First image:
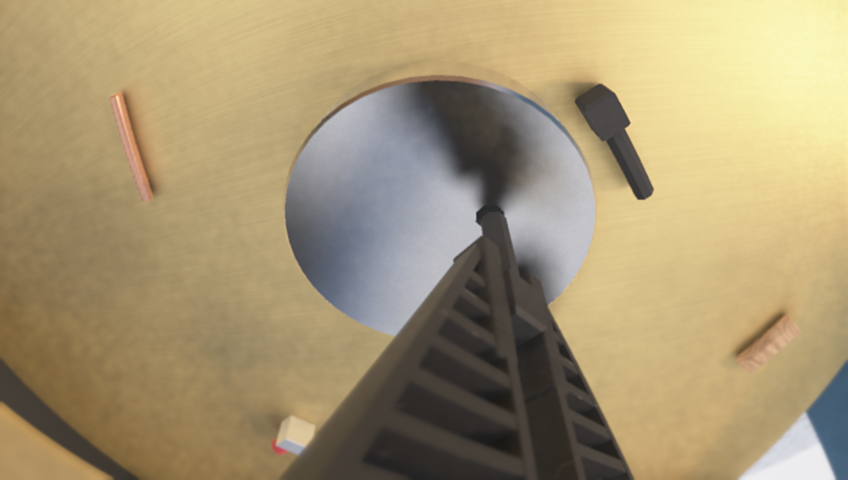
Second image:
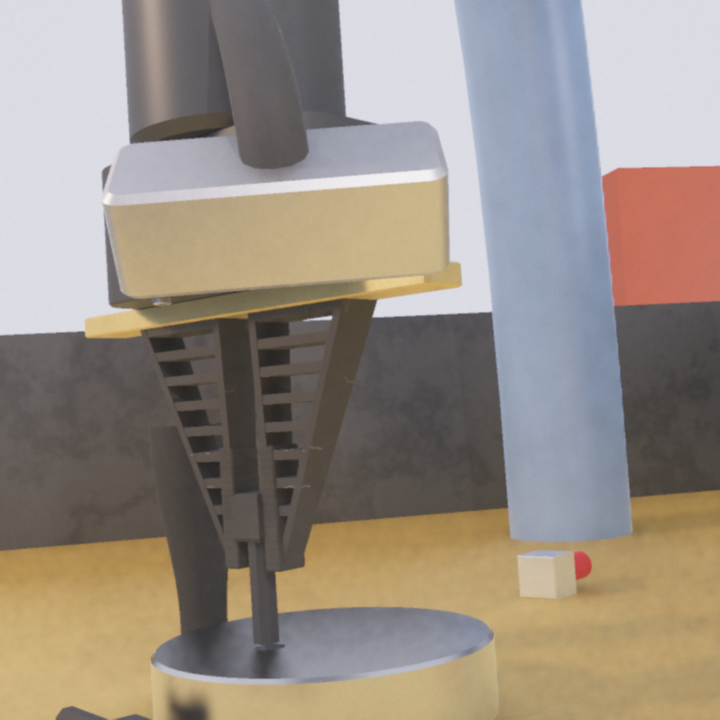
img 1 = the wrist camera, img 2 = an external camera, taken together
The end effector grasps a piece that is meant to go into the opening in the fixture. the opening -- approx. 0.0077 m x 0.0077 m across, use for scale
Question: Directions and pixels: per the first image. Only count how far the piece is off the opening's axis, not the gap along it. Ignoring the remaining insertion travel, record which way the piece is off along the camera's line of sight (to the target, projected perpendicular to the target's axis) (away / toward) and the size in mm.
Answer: Away, 1.1 mm
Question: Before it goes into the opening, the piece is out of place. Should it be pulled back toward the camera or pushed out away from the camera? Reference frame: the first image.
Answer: Pulled back
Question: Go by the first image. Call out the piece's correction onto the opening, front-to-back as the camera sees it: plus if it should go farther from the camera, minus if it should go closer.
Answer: -1.1 mm
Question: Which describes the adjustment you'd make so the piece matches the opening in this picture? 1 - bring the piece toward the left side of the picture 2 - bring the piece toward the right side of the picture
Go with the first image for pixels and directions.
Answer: 1
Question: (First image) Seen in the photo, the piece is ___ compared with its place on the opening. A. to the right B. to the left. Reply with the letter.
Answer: A
